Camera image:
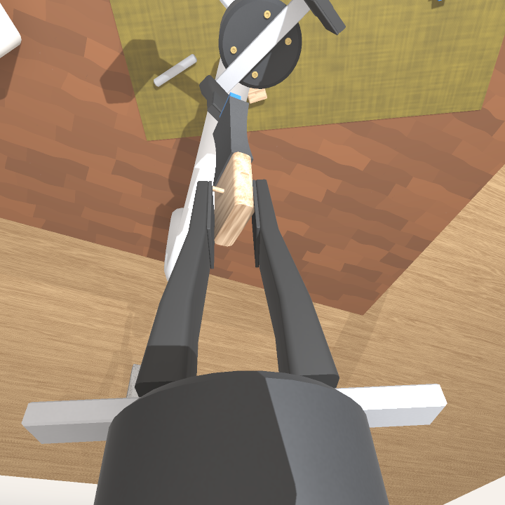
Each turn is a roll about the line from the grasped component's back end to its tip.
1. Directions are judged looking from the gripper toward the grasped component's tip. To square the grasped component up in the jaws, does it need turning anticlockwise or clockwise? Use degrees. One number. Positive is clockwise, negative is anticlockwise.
-24

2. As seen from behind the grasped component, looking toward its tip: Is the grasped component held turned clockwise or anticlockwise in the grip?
clockwise
